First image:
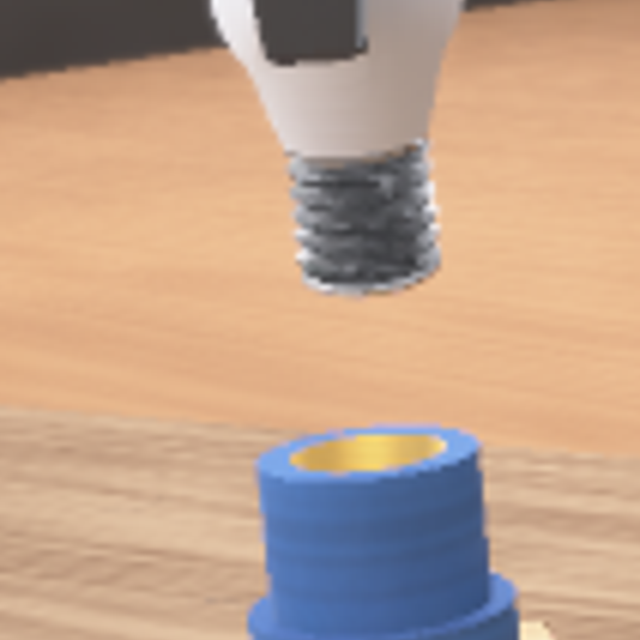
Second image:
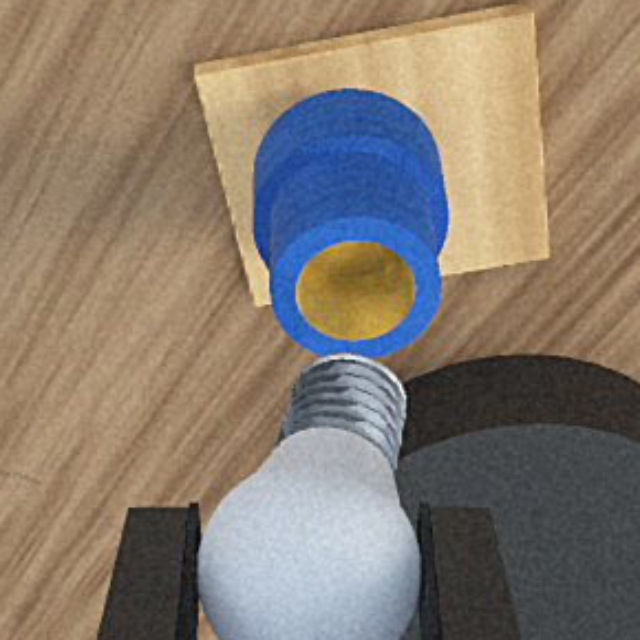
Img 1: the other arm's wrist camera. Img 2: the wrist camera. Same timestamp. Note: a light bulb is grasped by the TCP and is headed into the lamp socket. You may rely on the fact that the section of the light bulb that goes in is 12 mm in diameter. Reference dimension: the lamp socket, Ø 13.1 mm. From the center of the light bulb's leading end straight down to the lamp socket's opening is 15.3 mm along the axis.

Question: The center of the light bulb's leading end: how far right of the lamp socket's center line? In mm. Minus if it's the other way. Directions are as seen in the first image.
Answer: +2
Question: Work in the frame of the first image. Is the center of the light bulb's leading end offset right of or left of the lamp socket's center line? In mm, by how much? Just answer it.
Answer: 2 mm right
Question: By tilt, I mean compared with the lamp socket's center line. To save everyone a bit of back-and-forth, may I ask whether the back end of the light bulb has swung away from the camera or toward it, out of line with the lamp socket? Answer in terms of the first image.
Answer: Toward
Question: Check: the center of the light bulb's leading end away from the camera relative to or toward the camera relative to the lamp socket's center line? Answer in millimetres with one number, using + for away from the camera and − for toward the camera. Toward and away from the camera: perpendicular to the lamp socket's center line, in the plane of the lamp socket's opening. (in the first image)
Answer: -1
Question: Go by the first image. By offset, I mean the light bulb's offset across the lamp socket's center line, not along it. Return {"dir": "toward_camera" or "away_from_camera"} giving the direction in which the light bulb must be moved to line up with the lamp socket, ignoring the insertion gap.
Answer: {"dir": "away_from_camera"}
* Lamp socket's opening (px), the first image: [367, 452]
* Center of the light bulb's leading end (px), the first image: [371, 272]
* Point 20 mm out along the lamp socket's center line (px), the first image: [345, 215]
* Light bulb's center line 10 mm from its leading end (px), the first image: [358, 157]
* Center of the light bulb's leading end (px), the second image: [350, 396]
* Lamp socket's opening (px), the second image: [355, 292]
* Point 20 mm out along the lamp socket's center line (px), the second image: [364, 412]
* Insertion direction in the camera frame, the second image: [-0.02, -0.73, 0.68]
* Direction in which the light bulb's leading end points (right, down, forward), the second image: [0.17, -0.72, 0.67]
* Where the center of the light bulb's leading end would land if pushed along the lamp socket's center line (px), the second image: [344, 306]
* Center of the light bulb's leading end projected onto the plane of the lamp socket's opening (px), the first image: [388, 454]
